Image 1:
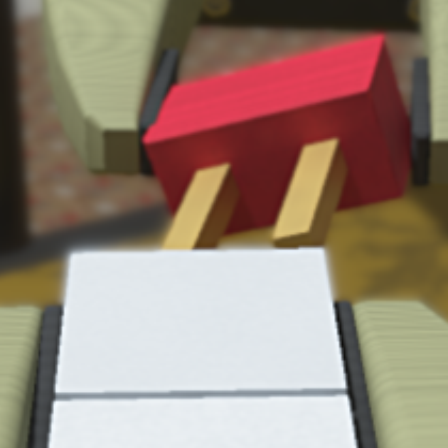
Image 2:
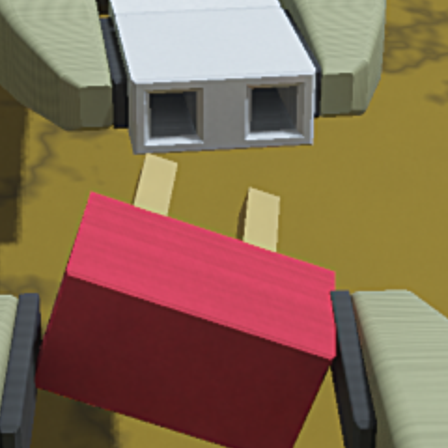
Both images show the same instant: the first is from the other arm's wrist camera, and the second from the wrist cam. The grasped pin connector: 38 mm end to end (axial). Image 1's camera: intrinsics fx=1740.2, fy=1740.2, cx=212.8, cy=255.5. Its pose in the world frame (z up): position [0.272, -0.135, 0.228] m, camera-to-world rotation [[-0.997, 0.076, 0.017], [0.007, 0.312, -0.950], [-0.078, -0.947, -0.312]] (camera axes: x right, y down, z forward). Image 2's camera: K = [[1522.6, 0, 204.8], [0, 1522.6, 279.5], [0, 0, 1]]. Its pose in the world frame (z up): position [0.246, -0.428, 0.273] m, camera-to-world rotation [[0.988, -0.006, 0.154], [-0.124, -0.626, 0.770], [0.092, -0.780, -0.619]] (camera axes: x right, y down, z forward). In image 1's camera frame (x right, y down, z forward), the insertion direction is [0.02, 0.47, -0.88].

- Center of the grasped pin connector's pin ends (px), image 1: (235,264)
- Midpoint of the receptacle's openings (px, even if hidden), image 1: (197,297)
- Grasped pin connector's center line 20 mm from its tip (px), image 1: (269,176)
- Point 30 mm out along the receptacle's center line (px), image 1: (193,152)
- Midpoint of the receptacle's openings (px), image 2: (224,114)
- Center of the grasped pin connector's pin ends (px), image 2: (208,188)
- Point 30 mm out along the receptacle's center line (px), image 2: (269,229)
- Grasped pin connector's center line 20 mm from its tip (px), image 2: (194,277)
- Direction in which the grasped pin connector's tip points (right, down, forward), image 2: [0.07, -0.49, 0.87]
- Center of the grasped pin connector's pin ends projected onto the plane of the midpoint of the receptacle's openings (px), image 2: (193,143)
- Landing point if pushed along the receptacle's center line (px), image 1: (240,332)
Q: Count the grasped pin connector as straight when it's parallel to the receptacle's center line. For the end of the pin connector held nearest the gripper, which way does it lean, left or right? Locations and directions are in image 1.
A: right
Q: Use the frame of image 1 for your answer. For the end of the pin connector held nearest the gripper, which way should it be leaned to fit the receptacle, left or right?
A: left
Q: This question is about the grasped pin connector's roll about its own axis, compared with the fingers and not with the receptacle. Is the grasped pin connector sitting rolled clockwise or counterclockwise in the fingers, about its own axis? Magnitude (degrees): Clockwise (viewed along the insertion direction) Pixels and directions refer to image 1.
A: 18° clockwise
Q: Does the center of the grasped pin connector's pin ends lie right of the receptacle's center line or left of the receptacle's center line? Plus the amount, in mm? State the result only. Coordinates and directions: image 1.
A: 3.6 mm right
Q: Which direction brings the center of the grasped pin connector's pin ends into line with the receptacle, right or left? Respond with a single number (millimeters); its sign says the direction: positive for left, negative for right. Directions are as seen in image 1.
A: 3.6
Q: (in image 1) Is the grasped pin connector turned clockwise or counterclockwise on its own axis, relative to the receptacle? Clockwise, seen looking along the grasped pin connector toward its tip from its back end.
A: Clockwise
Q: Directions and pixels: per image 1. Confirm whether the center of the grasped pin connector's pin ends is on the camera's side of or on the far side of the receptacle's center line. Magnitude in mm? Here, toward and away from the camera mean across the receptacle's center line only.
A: 3.7 mm to the far side
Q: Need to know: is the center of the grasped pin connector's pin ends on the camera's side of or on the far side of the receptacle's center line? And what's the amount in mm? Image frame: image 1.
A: 3.7 mm to the far side
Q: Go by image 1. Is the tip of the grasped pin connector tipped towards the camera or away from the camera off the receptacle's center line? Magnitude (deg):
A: 1° towards
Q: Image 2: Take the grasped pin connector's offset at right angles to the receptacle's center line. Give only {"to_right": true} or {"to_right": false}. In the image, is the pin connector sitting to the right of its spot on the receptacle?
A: {"to_right": false}
